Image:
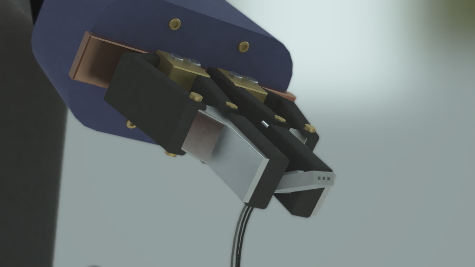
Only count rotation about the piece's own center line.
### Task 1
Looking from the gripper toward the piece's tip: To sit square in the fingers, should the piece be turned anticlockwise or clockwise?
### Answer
anticlockwise
